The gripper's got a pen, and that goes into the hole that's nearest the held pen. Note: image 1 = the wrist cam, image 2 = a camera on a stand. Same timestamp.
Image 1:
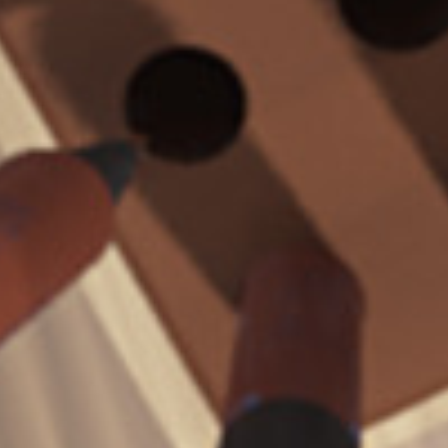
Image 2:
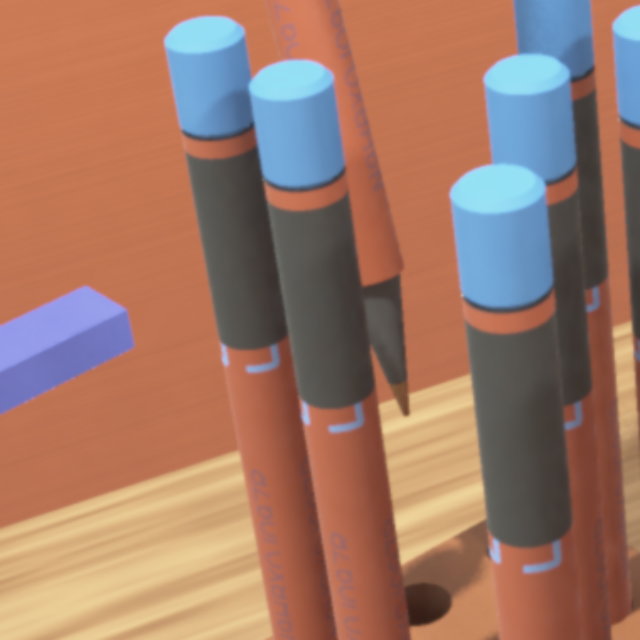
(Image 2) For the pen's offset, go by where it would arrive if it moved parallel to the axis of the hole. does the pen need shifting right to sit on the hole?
no
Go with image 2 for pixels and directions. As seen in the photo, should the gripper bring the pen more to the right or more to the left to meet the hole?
It should bring it more to the left.
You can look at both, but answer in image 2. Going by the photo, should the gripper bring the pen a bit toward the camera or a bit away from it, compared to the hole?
A bit toward the camera, 2 mm.
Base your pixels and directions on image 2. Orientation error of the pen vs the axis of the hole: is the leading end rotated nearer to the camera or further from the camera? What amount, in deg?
Nearer, 13.5°
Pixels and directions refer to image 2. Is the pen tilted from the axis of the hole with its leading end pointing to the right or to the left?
Right
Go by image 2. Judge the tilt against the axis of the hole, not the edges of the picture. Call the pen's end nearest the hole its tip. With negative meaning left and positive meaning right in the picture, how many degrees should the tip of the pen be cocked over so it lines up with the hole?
-6.2°
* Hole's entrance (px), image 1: [185, 104]
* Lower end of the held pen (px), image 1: [140, 139]
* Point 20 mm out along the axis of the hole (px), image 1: [174, 136]
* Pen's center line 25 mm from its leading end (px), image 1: [43, 217]
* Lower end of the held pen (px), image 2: [406, 415]
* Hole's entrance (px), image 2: [418, 604]
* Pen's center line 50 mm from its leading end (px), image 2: [330, 113]
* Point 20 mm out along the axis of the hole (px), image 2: [405, 507]
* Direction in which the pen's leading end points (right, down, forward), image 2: [0.21, 0.93, 0.29]
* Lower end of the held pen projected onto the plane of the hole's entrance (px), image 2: [430, 595]
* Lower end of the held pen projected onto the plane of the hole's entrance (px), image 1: [163, 81]
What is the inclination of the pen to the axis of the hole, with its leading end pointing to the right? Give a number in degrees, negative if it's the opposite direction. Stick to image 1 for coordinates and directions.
13.4
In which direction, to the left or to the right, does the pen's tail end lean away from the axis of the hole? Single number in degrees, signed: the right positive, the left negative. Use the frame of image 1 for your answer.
-13.4
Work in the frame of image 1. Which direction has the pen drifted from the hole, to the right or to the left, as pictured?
It has drifted to the left.
